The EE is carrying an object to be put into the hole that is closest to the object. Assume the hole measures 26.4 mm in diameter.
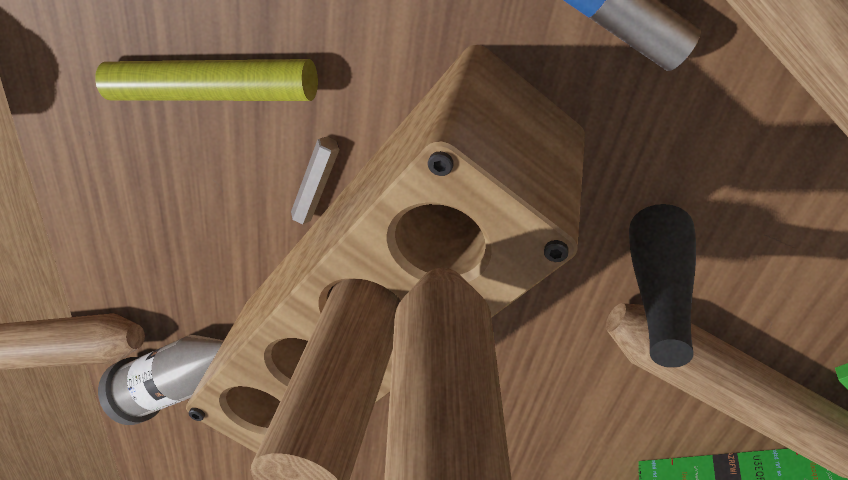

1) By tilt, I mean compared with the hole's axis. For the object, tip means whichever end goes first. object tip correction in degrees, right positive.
10
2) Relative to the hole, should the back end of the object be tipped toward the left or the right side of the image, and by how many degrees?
Toward the left side, 10 degrees
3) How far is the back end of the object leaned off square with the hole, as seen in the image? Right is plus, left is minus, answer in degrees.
10°
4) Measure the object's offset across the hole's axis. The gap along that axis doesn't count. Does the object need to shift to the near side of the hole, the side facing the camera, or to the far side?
near
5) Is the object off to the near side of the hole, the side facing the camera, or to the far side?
far
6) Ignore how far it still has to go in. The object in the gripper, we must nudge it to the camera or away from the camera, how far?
To the camera, 4 mm.
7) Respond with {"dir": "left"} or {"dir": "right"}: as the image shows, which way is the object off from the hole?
{"dir": "right"}
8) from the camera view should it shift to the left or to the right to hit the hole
to the left
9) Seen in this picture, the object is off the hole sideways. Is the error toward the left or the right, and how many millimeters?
Toward the right, 4 mm
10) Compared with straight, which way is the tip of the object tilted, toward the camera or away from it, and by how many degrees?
Away from the camera, 10°
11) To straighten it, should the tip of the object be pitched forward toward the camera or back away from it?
The tip should be pitched forward toward the camera.
